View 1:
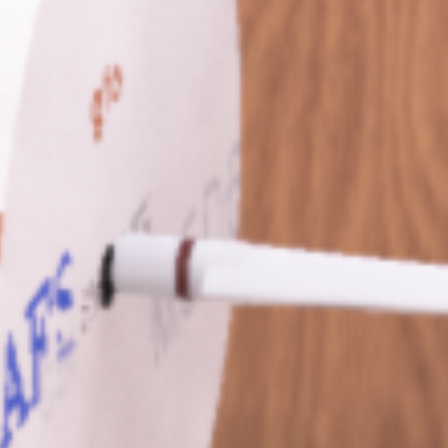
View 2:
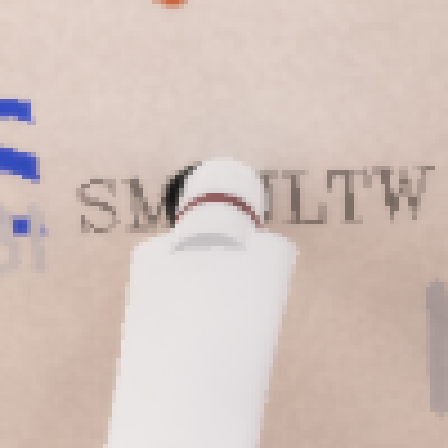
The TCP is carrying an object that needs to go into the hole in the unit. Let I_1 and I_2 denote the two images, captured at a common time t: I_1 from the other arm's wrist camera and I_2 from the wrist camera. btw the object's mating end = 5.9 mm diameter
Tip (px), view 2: x=224, y=196
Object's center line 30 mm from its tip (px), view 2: x=187, y=413
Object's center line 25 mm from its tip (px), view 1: x=377, y=285
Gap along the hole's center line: 0.9 mm
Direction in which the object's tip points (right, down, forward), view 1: [-0.96, -0.09, 0.28]
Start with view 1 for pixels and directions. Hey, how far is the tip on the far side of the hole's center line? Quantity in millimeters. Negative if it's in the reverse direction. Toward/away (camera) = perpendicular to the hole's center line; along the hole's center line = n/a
0.6
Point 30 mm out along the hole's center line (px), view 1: x=418, y=303
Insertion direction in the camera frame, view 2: [0.03, -0.41, 0.91]
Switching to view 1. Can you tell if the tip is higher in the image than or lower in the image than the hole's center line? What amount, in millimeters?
Higher, 1.4 mm
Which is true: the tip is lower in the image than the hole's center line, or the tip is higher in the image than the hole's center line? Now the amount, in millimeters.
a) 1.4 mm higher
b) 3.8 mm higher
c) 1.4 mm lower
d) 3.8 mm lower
a
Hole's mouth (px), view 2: x=209, y=205
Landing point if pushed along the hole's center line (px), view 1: x=111, y=263
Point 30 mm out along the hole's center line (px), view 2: x=170, y=421
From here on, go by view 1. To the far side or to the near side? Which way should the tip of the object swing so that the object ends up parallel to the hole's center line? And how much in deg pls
0°
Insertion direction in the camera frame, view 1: [-0.96, -0.09, 0.28]
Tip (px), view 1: x=120, y=263
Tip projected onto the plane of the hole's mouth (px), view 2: x=225, y=191
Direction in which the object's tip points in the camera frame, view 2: [0.03, -0.41, 0.91]
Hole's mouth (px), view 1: x=108, y=277
